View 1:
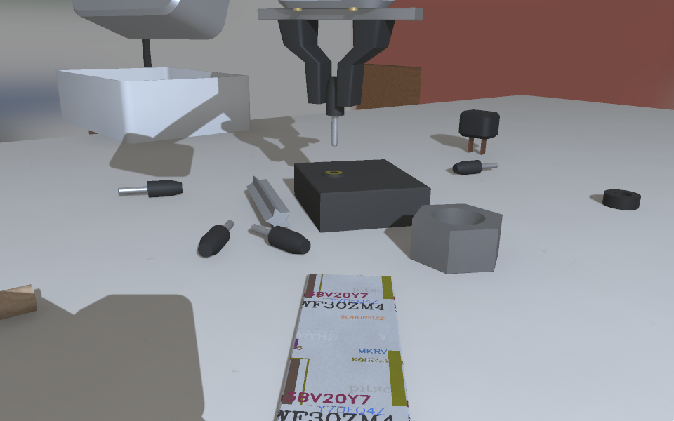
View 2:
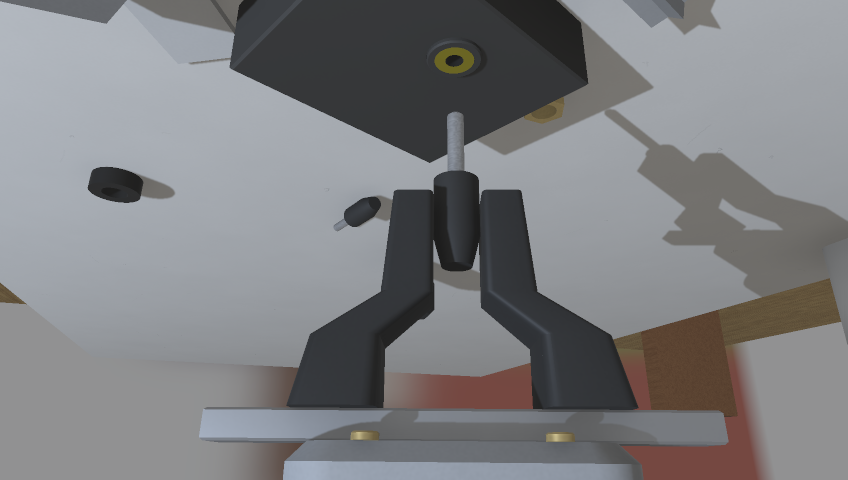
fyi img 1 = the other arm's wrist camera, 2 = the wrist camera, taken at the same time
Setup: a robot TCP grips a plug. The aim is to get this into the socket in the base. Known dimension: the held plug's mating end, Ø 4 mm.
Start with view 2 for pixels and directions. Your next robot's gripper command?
It's lined up and straight, so guide it straight in.
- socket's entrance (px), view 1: (333, 172)
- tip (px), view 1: (334, 145)
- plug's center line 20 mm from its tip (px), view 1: (335, 111)
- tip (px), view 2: (455, 114)
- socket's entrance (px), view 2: (454, 60)
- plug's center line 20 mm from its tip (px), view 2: (456, 188)
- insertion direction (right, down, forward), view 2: [0.00, -0.93, 0.36]
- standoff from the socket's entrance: 15.9 mm
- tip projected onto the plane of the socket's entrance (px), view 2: (454, 61)
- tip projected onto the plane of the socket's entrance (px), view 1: (334, 172)
